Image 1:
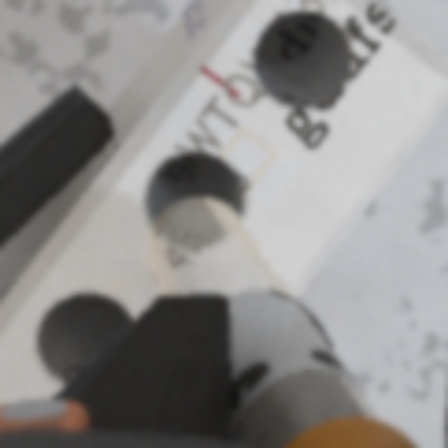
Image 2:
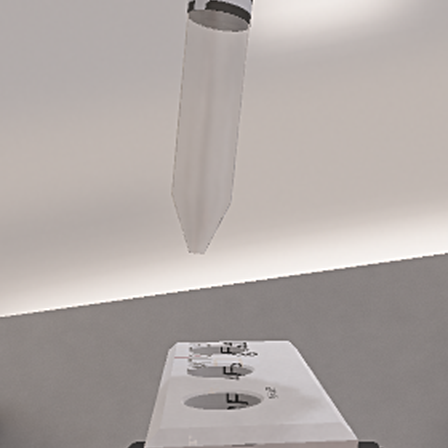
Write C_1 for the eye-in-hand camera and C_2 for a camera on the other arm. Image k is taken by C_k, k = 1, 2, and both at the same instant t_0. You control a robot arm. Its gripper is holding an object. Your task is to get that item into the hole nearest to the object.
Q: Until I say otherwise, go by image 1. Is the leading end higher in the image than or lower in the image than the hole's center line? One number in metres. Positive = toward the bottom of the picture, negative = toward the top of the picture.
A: -0.0036
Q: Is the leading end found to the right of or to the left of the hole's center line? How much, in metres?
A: 0.0026 m left
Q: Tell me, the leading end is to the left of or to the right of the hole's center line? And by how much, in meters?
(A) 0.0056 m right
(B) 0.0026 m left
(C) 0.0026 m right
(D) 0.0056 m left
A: B
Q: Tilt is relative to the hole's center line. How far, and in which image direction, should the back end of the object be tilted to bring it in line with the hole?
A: 7.3° to the left
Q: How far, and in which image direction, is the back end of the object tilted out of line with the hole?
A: 7.3° to the right
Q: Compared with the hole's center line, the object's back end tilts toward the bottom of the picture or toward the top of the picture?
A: down
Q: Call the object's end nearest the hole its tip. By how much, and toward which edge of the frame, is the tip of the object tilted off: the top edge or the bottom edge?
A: 2.5° toward the top edge
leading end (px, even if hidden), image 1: (182, 220)
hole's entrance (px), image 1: (195, 201)
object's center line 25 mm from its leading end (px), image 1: (218, 283)
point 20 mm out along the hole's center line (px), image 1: (202, 237)
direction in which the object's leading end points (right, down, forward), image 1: [-0.36, -0.25, 0.90]
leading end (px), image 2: (196, 253)
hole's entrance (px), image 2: (220, 370)
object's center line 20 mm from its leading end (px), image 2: (205, 153)
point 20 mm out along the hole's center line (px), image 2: (217, 276)
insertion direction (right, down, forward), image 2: [-0.01, 0.97, 0.23]
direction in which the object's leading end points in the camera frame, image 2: [-0.13, 0.98, 0.17]
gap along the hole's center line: 0.0246 m
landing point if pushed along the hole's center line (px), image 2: (199, 369)
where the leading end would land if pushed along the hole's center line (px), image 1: (175, 176)
